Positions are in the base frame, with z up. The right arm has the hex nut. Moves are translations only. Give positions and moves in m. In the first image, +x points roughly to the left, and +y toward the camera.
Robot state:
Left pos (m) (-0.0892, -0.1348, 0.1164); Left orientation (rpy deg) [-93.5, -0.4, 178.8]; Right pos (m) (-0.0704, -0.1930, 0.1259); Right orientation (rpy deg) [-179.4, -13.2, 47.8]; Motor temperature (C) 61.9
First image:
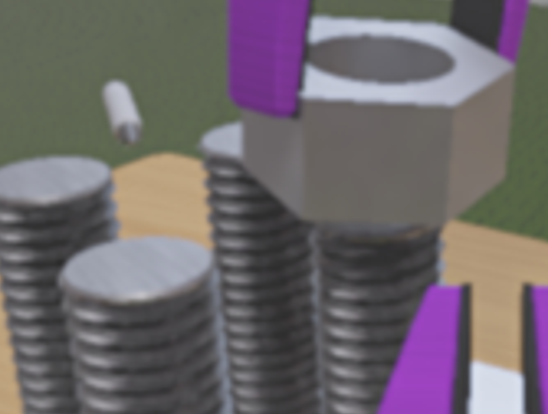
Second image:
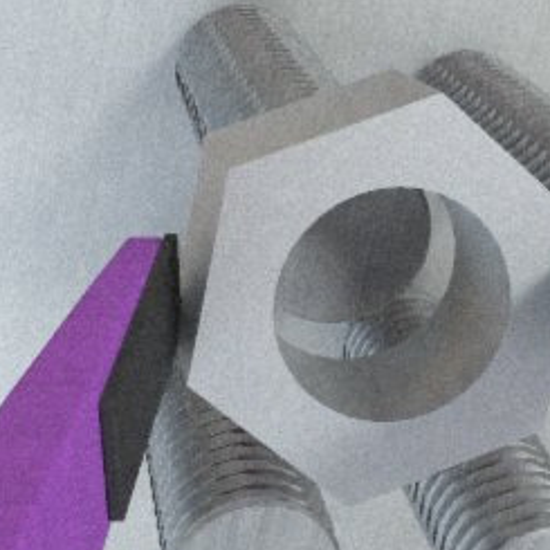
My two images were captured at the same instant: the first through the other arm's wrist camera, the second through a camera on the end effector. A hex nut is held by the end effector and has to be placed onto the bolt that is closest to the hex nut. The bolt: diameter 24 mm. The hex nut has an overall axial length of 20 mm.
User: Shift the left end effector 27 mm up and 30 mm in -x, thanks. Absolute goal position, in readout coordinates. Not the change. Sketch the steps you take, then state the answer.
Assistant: Now at (-0.0892, -0.1348, 0.1164)
Move by (-0.0300, 0.0000, 0.0270)
x: -0.0892 - 0.0300 = -0.1192
y: -0.1348 + 0.0000 = -0.1348
z: 0.1164 + 0.0270 = 0.1434
Answer: (-0.1192, -0.1348, 0.1434)
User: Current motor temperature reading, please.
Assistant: 61.9 C
